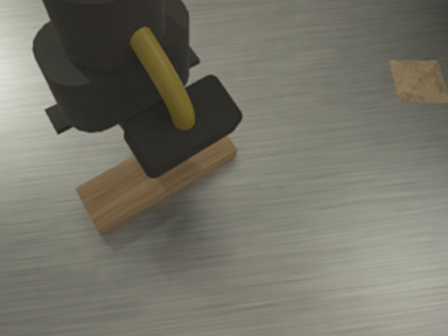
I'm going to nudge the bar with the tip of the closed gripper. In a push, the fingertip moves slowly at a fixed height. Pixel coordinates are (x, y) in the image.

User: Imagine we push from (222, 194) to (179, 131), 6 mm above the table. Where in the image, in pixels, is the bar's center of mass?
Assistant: (158, 172)

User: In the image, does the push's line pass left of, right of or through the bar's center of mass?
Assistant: Right of it

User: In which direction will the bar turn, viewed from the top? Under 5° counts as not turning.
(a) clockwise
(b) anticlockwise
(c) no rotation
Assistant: b
